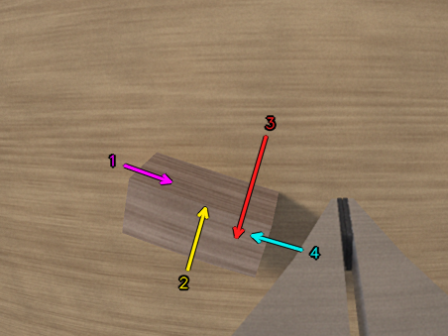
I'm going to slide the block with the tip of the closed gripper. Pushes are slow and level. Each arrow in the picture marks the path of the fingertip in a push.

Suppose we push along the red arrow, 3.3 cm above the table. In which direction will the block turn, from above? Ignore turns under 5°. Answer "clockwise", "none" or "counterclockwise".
clockwise
